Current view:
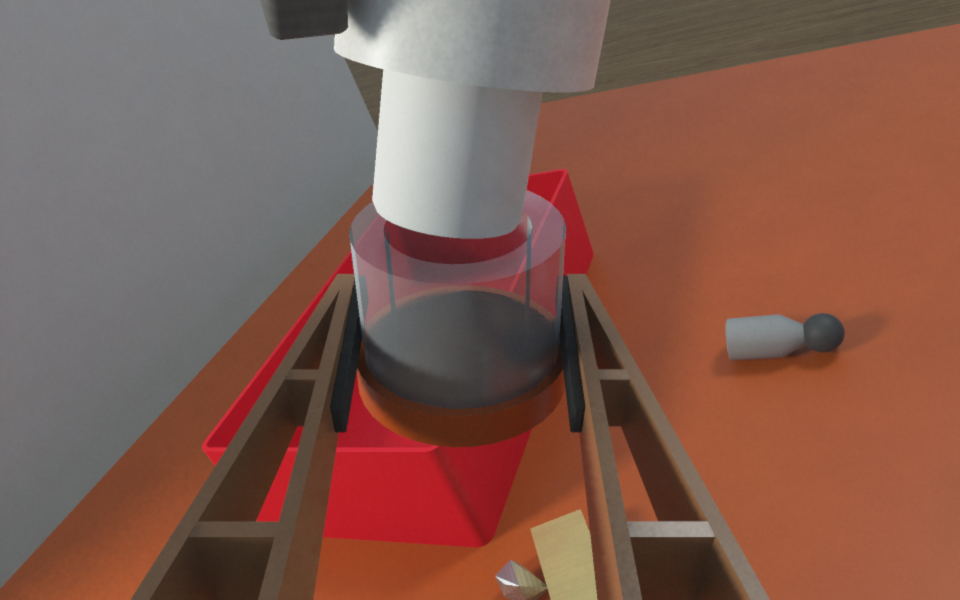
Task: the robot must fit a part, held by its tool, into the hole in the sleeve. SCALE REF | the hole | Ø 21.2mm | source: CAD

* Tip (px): (446, 213)
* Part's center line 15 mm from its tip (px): (460, 105)
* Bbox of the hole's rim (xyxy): [384, 193, 531, 264]
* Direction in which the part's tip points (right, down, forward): [-0.14, 0.91, 0.40]
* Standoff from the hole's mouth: 2.5 mm
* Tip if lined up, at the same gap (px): (457, 210)
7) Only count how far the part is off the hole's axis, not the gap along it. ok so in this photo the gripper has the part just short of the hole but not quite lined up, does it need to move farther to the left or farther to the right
farther to the right
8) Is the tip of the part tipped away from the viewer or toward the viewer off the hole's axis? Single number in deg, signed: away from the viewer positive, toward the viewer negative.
-10
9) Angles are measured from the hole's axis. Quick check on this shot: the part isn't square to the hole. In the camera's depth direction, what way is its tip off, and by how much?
Toward the camera, 10°
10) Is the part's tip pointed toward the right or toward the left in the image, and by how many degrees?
Toward the left, 9°
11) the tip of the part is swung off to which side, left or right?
left
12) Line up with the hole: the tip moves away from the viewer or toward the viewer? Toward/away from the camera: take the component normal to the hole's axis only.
Away
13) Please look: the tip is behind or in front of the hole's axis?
In front
